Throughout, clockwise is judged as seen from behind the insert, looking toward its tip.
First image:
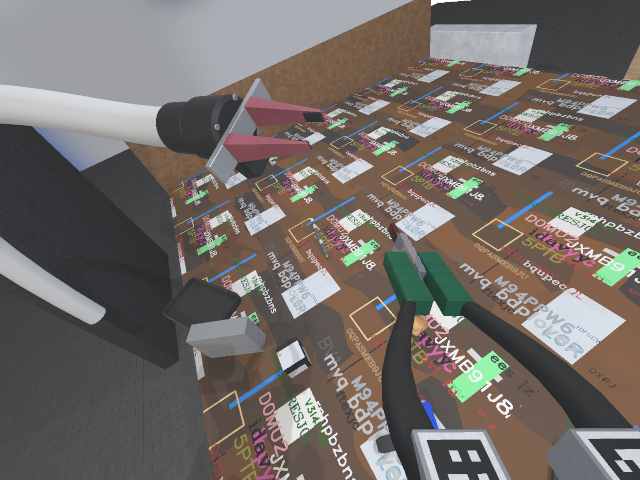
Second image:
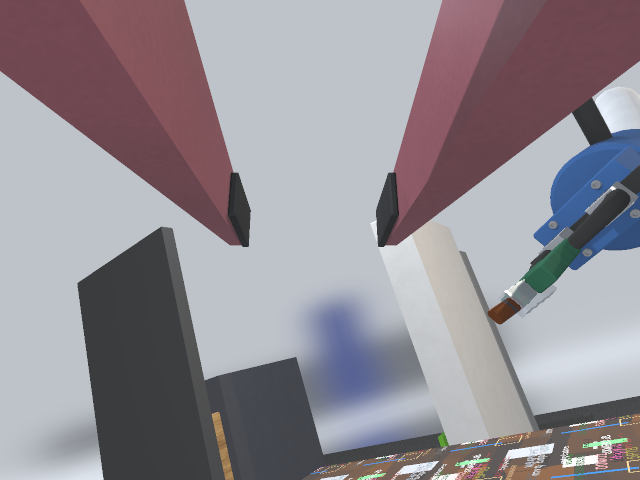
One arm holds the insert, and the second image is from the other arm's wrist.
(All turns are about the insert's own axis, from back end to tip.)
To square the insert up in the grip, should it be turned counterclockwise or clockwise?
counterclockwise
